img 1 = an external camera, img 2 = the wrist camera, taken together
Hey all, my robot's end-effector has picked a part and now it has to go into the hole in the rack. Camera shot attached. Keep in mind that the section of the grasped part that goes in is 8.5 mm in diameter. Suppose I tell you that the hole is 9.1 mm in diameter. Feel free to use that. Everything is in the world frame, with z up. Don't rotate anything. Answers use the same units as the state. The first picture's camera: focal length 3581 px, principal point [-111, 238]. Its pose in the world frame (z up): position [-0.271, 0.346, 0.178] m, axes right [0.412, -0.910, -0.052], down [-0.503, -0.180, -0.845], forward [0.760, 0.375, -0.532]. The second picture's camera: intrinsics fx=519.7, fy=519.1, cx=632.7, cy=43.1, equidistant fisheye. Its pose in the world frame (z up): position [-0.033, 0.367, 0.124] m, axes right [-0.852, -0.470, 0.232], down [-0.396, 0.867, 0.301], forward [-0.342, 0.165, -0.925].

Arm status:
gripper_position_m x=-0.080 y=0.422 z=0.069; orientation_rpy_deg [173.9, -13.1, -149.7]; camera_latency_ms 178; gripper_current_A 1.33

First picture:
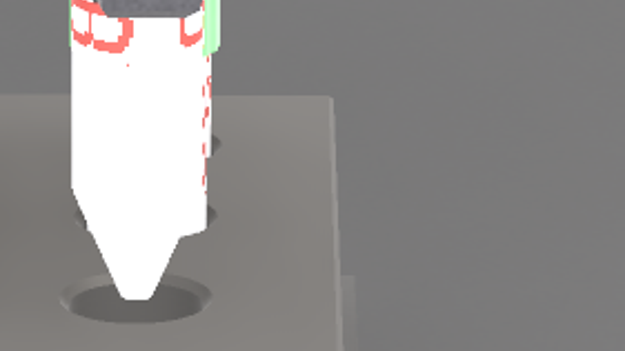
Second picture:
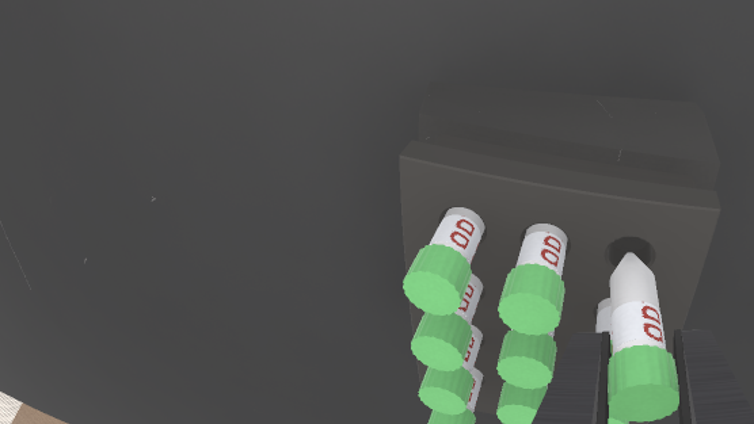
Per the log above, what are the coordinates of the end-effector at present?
x=-0.080 y=0.422 z=0.069
